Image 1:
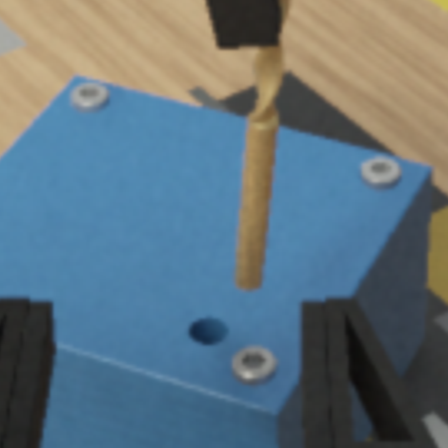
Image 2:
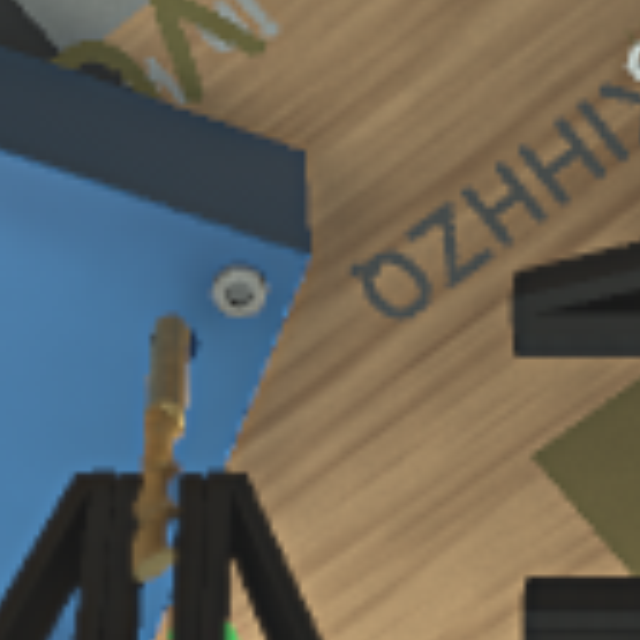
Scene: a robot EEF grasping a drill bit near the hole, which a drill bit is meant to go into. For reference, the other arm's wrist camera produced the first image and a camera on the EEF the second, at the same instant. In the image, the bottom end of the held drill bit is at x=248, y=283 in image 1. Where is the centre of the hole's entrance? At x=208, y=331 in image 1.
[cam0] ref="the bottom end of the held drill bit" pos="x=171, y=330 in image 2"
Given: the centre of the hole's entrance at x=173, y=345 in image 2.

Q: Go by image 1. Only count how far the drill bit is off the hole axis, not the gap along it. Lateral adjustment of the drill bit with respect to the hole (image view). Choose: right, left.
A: Left
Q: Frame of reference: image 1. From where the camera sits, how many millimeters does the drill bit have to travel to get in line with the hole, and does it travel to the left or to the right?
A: 5 mm, to the left
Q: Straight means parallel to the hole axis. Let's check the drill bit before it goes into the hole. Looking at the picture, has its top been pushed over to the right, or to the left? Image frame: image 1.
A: Right
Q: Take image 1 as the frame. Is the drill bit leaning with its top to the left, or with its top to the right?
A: Top to the right
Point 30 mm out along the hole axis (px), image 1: x=198, y=133
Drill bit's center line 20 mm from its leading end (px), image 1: x=260, y=151
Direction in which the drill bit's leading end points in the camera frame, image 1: [-0.07, 0.74, 0.67]
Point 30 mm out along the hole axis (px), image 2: x=162, y=483
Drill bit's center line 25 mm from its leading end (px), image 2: x=164, y=422
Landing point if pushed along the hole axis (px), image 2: x=173, y=297
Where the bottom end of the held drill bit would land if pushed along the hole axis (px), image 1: x=249, y=333
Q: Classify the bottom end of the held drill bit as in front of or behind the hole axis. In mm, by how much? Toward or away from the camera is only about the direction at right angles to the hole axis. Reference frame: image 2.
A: 5 mm in front
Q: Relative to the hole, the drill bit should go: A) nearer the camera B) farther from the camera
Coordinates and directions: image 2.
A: B
